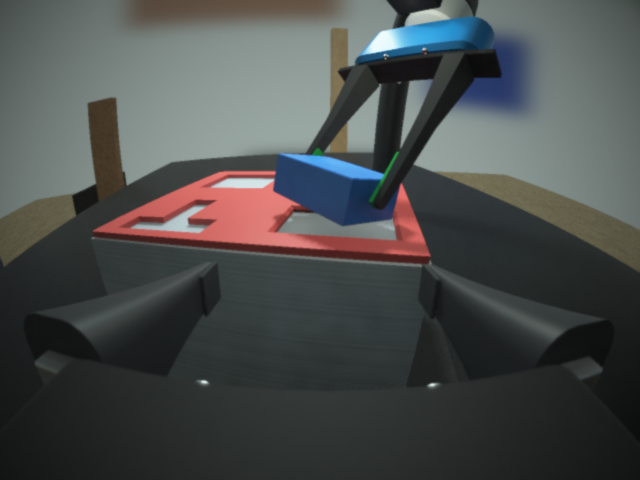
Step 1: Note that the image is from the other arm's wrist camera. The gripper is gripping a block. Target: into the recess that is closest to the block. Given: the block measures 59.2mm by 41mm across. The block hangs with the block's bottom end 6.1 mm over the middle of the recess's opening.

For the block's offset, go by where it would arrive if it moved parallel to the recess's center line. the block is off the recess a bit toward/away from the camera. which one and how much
away, 8.6 mm

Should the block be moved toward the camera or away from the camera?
toward the camera

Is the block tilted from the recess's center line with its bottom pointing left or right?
left

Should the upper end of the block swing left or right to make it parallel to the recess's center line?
left

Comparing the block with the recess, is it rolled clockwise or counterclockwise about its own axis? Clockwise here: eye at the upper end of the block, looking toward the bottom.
clockwise

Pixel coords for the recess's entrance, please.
[338, 220]

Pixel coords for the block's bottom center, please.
[330, 205]

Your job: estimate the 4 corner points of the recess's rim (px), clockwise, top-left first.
[293, 206], [393, 211], [398, 238], [271, 230]

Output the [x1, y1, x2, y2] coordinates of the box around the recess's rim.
[271, 206, 398, 238]

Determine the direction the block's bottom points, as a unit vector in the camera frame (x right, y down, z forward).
[-0.18, 0.91, 0.37]

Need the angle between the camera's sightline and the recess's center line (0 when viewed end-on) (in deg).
71°

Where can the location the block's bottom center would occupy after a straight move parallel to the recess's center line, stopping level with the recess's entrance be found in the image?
[330, 215]

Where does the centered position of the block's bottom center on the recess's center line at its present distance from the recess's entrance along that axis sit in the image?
[338, 209]
